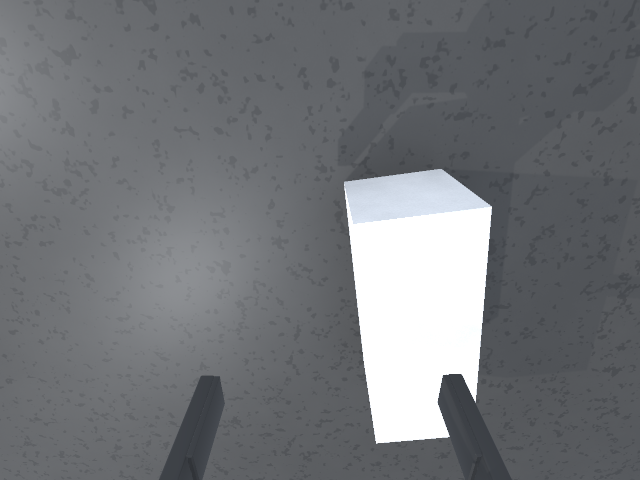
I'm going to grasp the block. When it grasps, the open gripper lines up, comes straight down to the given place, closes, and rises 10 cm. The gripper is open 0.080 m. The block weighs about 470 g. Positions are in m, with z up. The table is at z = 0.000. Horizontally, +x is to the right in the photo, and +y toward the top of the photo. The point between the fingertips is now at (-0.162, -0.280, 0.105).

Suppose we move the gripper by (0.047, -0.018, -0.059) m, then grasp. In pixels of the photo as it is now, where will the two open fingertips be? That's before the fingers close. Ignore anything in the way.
(341, 323) and (487, 322)

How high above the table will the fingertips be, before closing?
0.046 m

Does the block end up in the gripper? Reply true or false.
true

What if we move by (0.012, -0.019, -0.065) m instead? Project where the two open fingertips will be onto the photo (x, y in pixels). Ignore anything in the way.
(278, 317) and (420, 316)

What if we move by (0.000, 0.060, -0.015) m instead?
(212, 224) and (452, 221)
